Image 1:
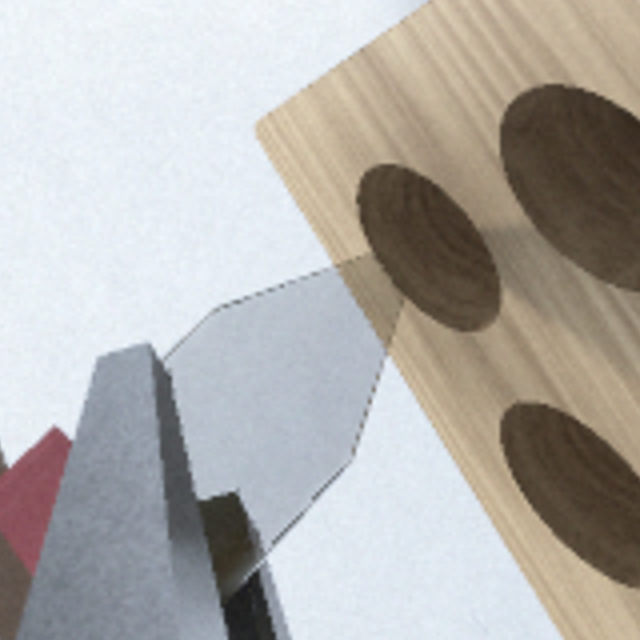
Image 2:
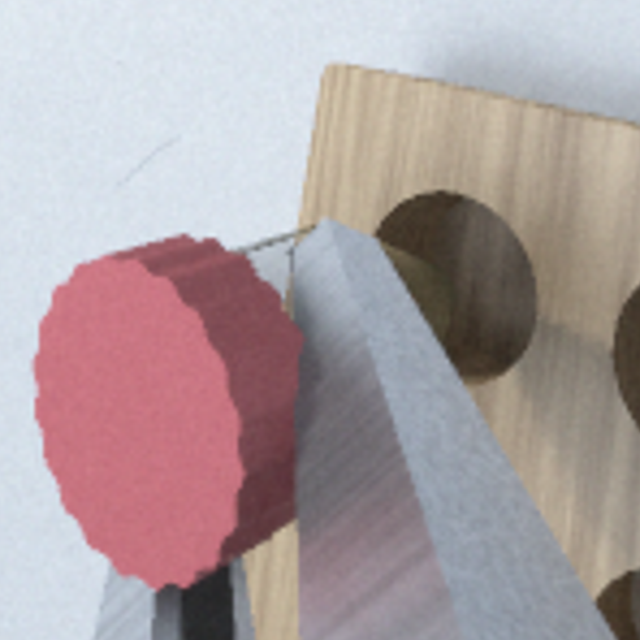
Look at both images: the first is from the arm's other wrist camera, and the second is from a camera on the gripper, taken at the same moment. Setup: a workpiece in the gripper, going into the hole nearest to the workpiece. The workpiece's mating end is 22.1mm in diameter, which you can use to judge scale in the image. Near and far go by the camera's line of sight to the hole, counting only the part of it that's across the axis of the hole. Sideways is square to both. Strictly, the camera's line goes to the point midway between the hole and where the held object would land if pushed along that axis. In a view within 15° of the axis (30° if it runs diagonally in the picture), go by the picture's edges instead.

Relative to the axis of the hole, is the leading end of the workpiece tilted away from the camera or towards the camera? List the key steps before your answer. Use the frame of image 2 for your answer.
If it were straight, the workpiece would be seen about 22° from end-on
It's seen about 35° from end-on
Its rear end leans 35 - 22 = 13° away from the camera, so its leading end points towards the camera
Answer: towards
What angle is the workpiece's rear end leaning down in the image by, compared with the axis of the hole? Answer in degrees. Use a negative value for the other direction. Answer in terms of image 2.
5
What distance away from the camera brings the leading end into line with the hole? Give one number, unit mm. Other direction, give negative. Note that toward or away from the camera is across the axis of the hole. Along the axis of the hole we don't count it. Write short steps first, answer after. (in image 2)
Image 2: leading end at (437, 290), hole at (447, 286)
Image 1: leading end at (390, 269), hole at (424, 247)
Let g be the gap along the axis, d the offset away from image 2's camera, and s the offset downward in image 2
s ≈ 0.2 mm
In image 2 it looks 1.4 mm out along the axis: 0.37 g + 0.93 d = 1.4
In image 1 it looks 5.0 mm out along the axis: 0.83 g + 0.52 d - 0.17 s = 5.0
Solving: g = 6.8 mm, d = -1.2 mm
Answer: 1.2
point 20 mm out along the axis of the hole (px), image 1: (309, 329)
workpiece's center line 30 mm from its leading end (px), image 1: (217, 447)
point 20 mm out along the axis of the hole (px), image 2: (385, 299)
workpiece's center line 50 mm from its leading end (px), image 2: (155, 404)
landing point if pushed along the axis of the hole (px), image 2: (456, 286)
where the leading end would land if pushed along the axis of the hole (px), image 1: (427, 243)
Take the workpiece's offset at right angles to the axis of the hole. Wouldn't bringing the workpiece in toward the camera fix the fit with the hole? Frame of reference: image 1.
No
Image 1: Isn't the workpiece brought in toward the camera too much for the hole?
Yes
